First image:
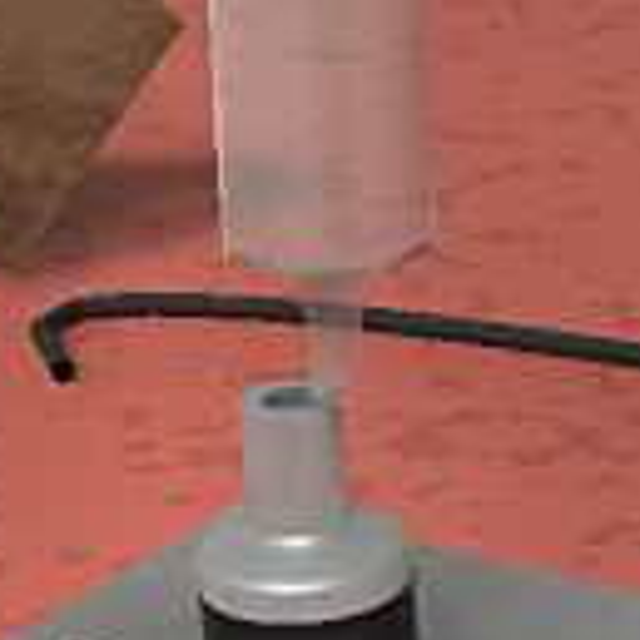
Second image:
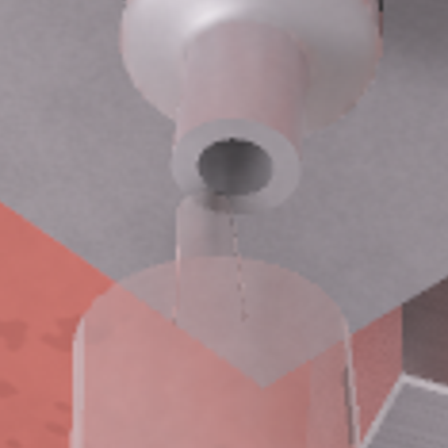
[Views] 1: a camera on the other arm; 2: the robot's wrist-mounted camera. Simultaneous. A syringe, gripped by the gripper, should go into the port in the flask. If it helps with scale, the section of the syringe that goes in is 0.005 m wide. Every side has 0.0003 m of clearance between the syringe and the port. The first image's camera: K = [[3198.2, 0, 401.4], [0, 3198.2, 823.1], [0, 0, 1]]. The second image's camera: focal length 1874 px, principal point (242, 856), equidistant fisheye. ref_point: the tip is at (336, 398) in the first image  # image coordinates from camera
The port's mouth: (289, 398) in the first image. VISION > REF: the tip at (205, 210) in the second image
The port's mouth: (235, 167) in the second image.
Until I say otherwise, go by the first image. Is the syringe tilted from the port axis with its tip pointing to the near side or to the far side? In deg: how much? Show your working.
Tip at (336, 398)
30 mm back along its center line: (321, 63)
If it were straight, that would be at (309, 73)
The difference has a component of 11.2 px to the far side
At about 3.18 px/mm, that's 11.2 / 3.18 = 3.5 mm
Its rear end leans asin(3.5 / 30) = 7° that way, so its tip points to the near side
Final answer: Near side, 7°

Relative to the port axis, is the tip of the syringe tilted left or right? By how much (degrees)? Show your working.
Tip at (336, 398)
30 mm back along its center line: (321, 63)
If it were straight, that would be at (309, 73)
The difference has a component of 13.9 px right
At about 11.51 px/mm, that's 13.9 / 11.51 = 1.2 mm
Its rear end leans asin(1.2 / 30) = 2° that way, so its tip points left
Final answer: Left, 2°

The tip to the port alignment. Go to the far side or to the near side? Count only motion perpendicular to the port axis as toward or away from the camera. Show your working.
The first image: tip at (336, 398), port at (289, 398)
The second image: tip at (205, 210), port at (235, 167)
Let g be the gap along the axis, d the offset away from the first image's camera, and s the offset to the right in the first image
s ≈ 4.3 mm
In the first image it looks -0.3 mm out along the axis: 0.93 g + 0.36 d = -0.3
In the second image it looks -1.8 mm across the axis (right is positive): 1.0 d - 0.02 s = -1.8
Solving: g = 0.3 mm, d = -1.7 mm
Final answer: Far side
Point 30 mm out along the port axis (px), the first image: (259, 75)
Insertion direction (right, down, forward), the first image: [0.07, 0.87, 0.48]
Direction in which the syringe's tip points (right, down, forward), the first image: [0.03, 0.93, 0.38]
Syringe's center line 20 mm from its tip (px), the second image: (214, 420)
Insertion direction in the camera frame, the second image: [0.07, -0.88, 0.47]
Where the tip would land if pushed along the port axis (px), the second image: (205, 207)
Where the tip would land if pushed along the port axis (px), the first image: (336, 401)
